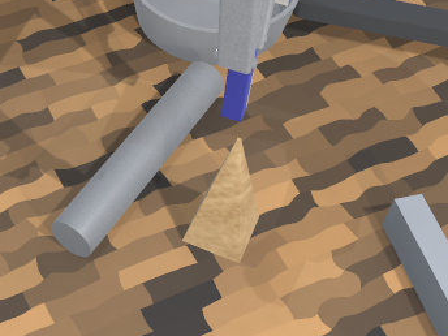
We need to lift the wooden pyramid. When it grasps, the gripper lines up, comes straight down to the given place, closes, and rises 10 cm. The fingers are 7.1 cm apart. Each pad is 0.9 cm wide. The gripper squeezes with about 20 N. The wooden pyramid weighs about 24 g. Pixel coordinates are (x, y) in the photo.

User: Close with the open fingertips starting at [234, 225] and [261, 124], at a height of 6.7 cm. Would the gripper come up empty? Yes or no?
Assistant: Yes
